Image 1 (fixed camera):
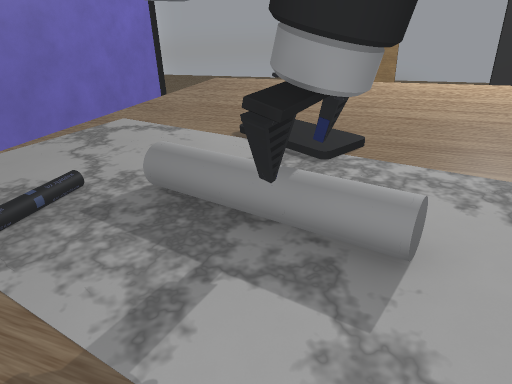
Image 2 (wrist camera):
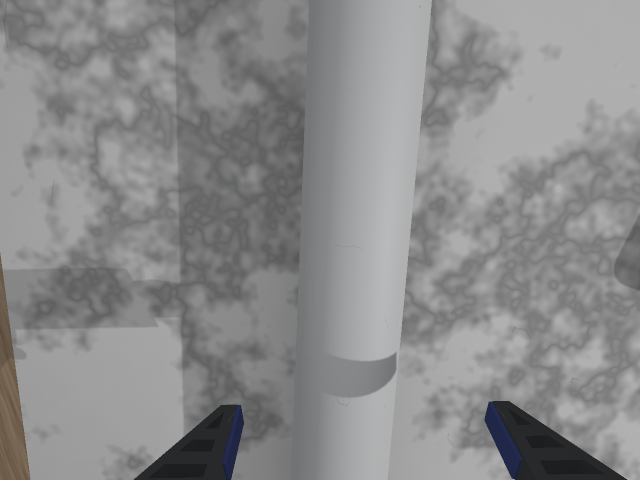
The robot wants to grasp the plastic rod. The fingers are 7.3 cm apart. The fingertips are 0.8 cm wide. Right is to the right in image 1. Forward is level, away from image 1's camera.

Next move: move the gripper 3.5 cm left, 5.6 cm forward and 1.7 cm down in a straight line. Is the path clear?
No
